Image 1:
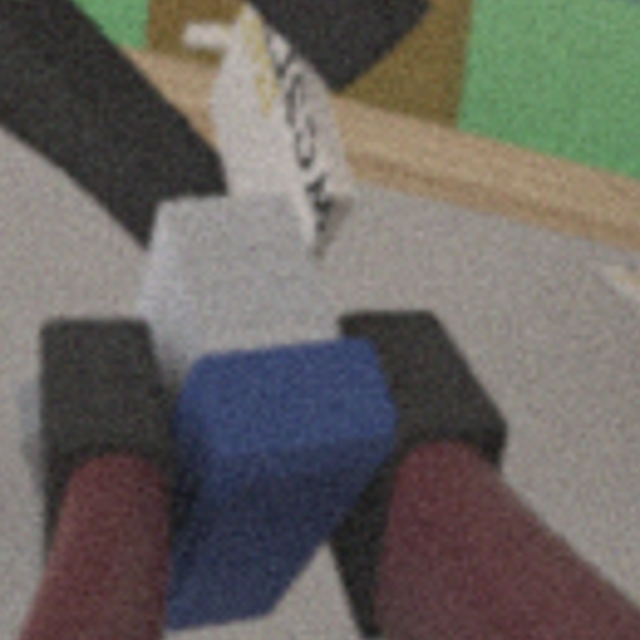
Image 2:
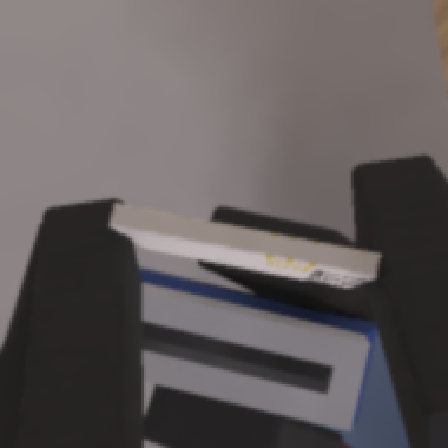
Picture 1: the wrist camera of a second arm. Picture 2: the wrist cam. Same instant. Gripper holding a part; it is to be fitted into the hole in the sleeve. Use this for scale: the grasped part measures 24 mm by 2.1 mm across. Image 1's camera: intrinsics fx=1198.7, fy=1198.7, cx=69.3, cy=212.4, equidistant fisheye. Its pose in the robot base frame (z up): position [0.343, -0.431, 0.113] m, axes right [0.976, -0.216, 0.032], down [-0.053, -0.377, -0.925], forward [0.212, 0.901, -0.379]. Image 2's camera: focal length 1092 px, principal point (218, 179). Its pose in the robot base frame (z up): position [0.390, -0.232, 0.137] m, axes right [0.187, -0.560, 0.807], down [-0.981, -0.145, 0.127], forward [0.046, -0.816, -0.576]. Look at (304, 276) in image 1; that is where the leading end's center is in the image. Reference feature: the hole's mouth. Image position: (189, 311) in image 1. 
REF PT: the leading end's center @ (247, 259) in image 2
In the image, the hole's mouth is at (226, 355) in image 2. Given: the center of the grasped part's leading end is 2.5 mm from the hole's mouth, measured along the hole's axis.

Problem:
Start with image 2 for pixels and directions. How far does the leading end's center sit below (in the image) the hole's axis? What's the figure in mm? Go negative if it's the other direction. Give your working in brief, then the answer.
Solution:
Leading end at (247, 259), hole at (226, 355)
Gap along the axis ≈ 2.5 mm
Pushed straight in, it lands at (248, 259)
Its miss has a component of 96.5 px toward the top of the picture
Scale that way ≈ 8.42 px/mm
Offset = 96.5 / 8.42 = 11.5 mm
So: -11.5
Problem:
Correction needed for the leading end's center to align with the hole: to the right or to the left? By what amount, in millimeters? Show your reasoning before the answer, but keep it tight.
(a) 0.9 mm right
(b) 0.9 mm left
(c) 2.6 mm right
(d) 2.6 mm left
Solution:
Leading end at (247, 259), hole at (226, 355)
Gap along the axis ≈ 2.5 mm
Pushed straight in, it lands at (248, 259)
Its miss has a component of 21.9 px to the right
Scale that way ≈ 8.36 px/mm
Offset = 21.9 / 8.36 = 2.6 mm
So: d
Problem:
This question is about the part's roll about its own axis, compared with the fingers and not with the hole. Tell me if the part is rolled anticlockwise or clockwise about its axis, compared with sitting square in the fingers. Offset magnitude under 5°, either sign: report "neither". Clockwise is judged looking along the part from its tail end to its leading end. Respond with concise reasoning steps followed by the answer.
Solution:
Across its leading end, its midline runs from (147, 240) to (348, 279)
Square in the fingers, that would run from (146, 273) to (348, 245)
So it's rolled about 19° clockwise
So: Clockwise
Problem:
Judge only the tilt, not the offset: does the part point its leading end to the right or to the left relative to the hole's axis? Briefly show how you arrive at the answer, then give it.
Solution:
Leading end at (247, 259)
30 mm back along its center line: (244, 241)
If it were straight, that would be at (226, 262)
The difference has a component of 17.7 px to the right
At about 11.08 px/mm, that's 17.7 / 11.08 = 1.6 mm
Its tail end leans asin(1.6 / 30) = 3° that way, so its leading end points to the left
So: Left
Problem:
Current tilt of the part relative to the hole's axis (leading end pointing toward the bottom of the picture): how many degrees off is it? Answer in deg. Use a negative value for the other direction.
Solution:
4
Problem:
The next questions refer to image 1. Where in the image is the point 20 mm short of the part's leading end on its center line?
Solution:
(264, 111)
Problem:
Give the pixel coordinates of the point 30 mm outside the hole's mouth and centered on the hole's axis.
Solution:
(122, 69)
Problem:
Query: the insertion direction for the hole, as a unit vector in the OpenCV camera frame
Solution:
[0.17, 0.78, -0.60]
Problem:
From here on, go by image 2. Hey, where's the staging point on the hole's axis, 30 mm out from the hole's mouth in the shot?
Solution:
(200, 387)
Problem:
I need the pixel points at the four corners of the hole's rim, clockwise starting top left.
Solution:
(127, 317), (334, 366), (327, 395), (121, 345)
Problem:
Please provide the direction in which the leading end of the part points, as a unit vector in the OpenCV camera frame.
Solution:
[0.03, 0.13, 0.99]
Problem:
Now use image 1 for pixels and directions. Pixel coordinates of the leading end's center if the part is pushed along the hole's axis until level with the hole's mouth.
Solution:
(312, 298)
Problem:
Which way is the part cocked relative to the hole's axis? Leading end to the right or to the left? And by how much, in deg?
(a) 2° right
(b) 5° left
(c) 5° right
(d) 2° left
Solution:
b
